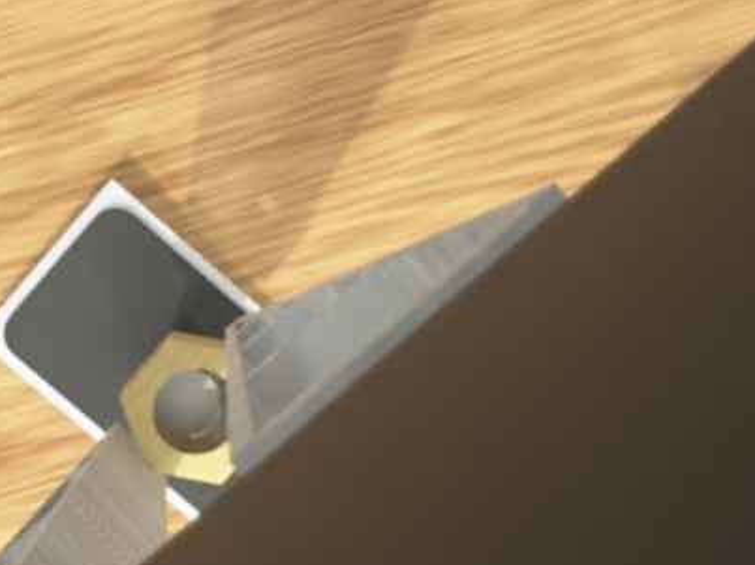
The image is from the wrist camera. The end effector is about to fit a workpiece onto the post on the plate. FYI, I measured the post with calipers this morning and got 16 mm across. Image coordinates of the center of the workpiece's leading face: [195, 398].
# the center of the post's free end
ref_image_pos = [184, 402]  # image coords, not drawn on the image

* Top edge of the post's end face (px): [184, 368]
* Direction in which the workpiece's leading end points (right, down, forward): [-0.01, -0.05, 1.00]

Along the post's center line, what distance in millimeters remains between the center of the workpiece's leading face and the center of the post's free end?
Hard to tell from nearly end-on: probably 0 to 14 mm. A look from the side would settle it.
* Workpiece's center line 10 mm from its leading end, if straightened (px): [195, 408]

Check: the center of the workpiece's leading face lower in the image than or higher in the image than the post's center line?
Higher

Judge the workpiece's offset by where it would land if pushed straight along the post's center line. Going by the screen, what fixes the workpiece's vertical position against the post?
Bring it lower

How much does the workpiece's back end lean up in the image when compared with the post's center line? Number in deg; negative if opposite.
0

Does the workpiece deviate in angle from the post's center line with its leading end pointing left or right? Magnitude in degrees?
0 degrees
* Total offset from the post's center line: 2.4 mm
